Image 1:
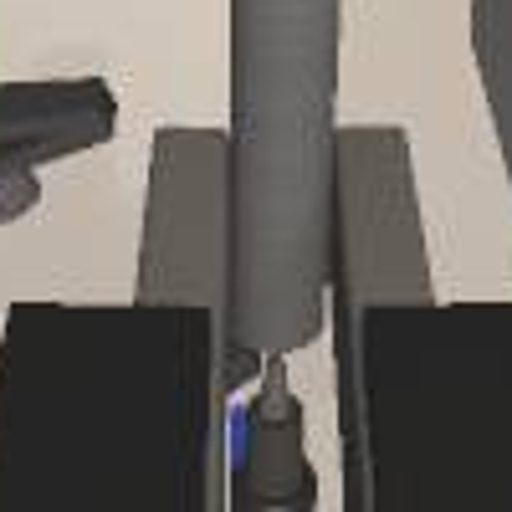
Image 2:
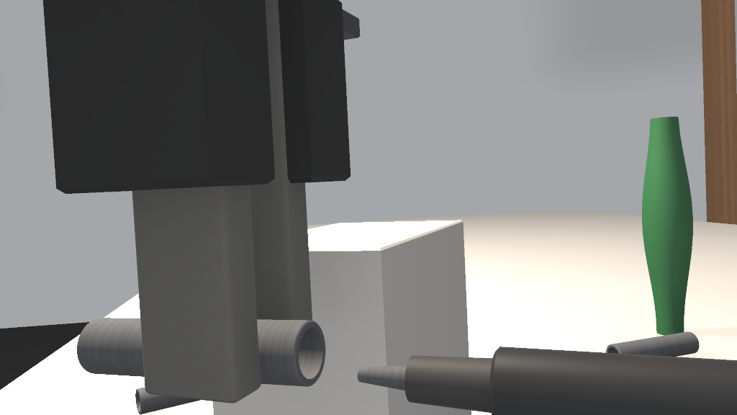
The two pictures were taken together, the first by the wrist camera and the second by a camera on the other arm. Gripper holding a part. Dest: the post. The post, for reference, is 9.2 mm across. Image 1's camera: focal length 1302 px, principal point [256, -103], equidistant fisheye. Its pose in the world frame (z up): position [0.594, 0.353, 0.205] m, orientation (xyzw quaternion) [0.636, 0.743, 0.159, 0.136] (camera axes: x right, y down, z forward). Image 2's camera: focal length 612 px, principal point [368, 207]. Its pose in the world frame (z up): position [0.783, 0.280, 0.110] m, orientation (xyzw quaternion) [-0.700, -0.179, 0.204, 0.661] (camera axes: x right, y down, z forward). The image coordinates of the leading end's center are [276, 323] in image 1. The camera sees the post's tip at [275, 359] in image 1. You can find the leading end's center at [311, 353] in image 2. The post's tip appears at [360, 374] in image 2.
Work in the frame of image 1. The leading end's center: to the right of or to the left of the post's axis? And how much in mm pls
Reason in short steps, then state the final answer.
Leading end at [276, 323], post at [275, 359]
Gap along the axis ≈ 10.3 mm
Pushed straight on, it lands at [275, 377]
Its miss has a component of 0.8 px right
Scale that way ≈ 7.28 px/mm
Offset = 0.8 / 7.28 = 0.1 mm
Answer: Right, 0.1 mm

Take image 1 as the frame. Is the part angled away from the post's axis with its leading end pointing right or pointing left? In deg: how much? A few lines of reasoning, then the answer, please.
Leading end at [276, 323]
30 mm back along its center line: [281, 134]
If it were straight, that would be at [278, 138]
The difference has a component of 3.2 px right
At about 8.39 px/mm, that's 3.2 / 8.39 = 0.4 mm
Its rear end leans asin(0.4 / 30) = 1° that way, so its leading end points left
Answer: Left, 1°

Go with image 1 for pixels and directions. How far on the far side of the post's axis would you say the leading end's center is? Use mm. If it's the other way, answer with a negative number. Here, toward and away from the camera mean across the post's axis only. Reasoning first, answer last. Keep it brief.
Image 1: leading end at [276, 323], post at [275, 359]
Image 2: leading end at [311, 353], post at [360, 374]
Let g be the gap along the axis, d the offset away from image 1's camera, and s the offset to the right in image 1
s ≈ 0.1 mm
In image 1 it looks 4.9 mm out along the axis: 0.71 g + 0.7 d = 4.9
In image 2 it looks 9.9 mm out along the axis: 0.92 g - 0.14 d - 0.37 s = 9.9
Solving: g = 10.3 mm, d = -3.4 mm
Answer: -3.4

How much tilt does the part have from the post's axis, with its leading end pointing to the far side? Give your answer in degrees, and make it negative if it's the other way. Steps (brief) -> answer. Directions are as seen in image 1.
Leading end at [276, 323]
30 mm back along its center line: [281, 134]
If it were straight, that would be at [278, 138]
The difference has a component of 5.0 px to the far side
At about 4.75 px/mm, that's 5.0 / 4.75 = 1.1 mm
Its rear end leans asin(1.1 / 30) = 2° that way, so its leading end points to the near side
Answer: -2
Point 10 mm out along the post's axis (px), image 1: [275, 307]
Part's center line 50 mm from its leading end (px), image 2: [118, 346]
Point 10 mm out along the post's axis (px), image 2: [313, 370]
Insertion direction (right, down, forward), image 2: [0.92, -0.03, -0.38]
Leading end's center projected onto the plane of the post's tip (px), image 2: [359, 356]

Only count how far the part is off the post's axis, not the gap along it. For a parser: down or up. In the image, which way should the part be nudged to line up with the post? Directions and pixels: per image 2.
down

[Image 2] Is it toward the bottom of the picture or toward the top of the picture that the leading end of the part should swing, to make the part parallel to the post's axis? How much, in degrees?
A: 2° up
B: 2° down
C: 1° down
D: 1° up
B

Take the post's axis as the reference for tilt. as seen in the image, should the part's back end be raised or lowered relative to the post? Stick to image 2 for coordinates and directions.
it should be raised.

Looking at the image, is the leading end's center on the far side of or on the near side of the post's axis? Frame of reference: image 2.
Near side
